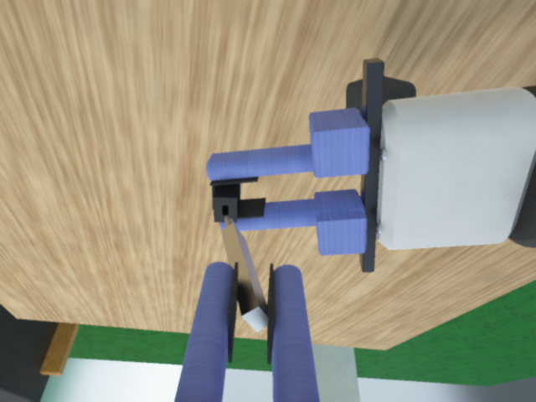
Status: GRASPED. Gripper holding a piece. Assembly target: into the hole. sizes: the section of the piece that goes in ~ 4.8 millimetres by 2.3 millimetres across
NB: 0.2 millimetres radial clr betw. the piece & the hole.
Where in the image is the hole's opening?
x=225, y=210

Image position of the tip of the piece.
x=229, y=219

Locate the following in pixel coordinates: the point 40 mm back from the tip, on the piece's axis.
x=250, y=295

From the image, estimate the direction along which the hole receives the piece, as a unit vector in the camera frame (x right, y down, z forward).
[-0.08, -0.53, 0.85]

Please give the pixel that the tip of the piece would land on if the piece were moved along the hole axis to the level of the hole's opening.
x=229, y=207

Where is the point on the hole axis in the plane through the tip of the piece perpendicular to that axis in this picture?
x=224, y=223

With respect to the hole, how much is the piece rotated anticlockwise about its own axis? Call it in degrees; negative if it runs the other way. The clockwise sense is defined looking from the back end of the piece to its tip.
31

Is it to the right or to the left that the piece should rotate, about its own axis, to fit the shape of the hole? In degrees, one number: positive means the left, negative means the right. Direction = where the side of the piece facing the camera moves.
-31

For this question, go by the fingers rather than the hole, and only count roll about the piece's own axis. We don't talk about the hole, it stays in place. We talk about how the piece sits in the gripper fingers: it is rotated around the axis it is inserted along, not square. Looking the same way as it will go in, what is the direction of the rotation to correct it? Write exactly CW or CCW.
CW

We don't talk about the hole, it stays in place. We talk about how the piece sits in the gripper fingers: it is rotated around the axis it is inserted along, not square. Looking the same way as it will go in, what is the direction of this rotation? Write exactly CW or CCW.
CCW

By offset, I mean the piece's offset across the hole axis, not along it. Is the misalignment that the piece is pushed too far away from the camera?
No

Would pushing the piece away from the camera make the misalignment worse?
No

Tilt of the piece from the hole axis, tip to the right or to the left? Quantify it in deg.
Left, 10°

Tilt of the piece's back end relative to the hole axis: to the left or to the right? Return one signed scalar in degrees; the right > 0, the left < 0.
10

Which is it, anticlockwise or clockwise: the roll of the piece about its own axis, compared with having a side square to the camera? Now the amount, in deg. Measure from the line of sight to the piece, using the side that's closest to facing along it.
Anticlockwise, 18°
